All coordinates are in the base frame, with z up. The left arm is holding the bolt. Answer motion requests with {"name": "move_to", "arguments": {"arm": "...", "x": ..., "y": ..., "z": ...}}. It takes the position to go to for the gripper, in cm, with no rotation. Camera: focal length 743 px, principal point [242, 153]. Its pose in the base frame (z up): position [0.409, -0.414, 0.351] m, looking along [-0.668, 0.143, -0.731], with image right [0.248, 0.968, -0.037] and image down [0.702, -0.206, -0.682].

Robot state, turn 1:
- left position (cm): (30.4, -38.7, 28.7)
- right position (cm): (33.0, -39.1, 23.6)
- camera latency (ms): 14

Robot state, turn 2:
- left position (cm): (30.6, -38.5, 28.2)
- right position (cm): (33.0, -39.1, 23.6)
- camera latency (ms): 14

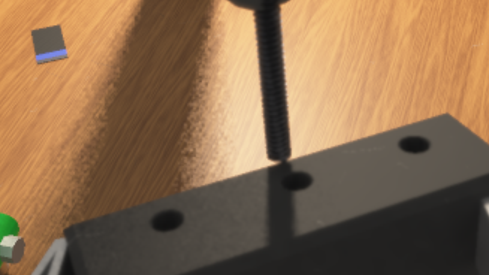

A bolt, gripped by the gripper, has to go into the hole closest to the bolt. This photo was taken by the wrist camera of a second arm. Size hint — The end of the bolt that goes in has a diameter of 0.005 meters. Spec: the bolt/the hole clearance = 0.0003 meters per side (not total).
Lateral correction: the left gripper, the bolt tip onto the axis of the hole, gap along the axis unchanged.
{"name": "move_to", "arguments": {"arm": "left", "x": 31.3, "y": -38.4, "z": 28.4}}
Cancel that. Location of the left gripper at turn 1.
(30.4, -38.7, 28.7)
